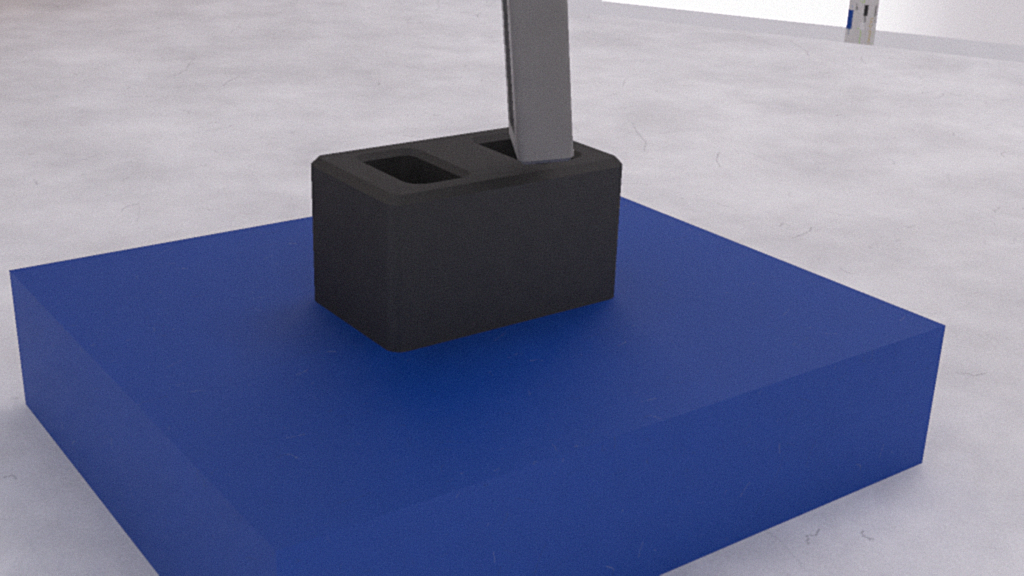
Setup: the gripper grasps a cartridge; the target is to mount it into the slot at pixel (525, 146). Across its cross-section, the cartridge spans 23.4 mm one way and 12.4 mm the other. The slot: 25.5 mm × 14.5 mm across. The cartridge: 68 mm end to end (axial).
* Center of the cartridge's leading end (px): (540, 147)
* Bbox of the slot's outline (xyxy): [472, 131, 581, 163]
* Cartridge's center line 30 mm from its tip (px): (534, 16)
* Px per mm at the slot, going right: 4.1
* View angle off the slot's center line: 75 deg
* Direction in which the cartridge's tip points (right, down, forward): [0.06, 0.91, 0.42]
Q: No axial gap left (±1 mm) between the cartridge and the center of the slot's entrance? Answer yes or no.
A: No
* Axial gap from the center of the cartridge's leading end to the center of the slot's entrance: 0.0059 m
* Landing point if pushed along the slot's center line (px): (539, 172)
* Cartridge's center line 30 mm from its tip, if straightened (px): (545, 14)
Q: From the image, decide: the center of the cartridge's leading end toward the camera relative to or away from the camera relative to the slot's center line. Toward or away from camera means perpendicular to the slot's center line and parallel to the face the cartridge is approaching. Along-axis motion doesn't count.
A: Toward
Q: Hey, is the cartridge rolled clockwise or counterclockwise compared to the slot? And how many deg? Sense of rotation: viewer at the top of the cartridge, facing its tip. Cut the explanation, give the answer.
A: Clockwise, 30 deg
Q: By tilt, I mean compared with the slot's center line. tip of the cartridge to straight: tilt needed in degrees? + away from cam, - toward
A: -3°
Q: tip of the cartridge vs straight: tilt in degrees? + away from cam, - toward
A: +3°
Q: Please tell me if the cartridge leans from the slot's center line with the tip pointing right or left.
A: Right
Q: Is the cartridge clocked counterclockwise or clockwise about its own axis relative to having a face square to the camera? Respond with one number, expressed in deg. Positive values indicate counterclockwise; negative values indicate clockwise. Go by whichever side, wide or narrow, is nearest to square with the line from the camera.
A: 6
